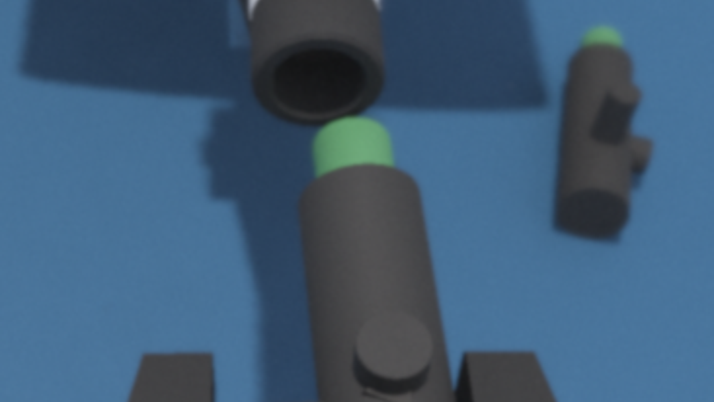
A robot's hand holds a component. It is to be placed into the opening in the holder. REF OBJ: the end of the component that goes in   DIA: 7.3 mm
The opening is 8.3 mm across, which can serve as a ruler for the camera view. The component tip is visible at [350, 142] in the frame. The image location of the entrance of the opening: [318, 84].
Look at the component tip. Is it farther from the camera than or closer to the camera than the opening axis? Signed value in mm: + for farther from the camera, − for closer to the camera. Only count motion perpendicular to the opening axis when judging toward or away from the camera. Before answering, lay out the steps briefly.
Leading end at [350, 142], opening at [318, 84]
Gap along the axis ≈ 1.9 mm
Pushed straight in, it lands at [349, 126]
Its miss has a component of 44.0 px farther from the camera
Scale that way ≈ 7.49 px/mm
Offset = 44.0 / 7.49 = 5.9 mm
=> +5.9
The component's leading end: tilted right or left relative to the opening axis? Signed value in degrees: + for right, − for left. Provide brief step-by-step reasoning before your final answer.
Leading end at [350, 142]
20 mm back along its center line: [376, 326]
If it were straight, that would be at [364, 323]
The difference has a component of 11.8 px right
At about 11.86 px/mm, that's 11.8 / 11.86 = 1.0 mm
Its back end leans asin(1.0 / 20) = 3° that way, so its leading end points left
=> -3
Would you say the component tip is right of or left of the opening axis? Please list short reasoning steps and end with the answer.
Leading end at [350, 142], opening at [318, 84]
Gap along the axis ≈ 1.9 mm
Pushed straight in, it lands at [349, 126]
Its miss has a component of 28.6 px right
Scale that way ≈ 10.92 px/mm
Offset = 28.6 / 10.92 = 2.6 mm
=> right
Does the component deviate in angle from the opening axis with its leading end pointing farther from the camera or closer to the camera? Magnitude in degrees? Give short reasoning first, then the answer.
If it were straight, the component would be seen about 49° from end-on
It's seen about 51° from end-on
Its back end leans 51 - 49 = 2° farther from the camera, so its leading end points closer to the camera
=> closer, 2 degrees
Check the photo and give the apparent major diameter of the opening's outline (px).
92 px
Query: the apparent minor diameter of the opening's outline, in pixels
64 px
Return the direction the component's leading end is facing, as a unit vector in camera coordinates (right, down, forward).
[-0.08, -0.86, 0.50]
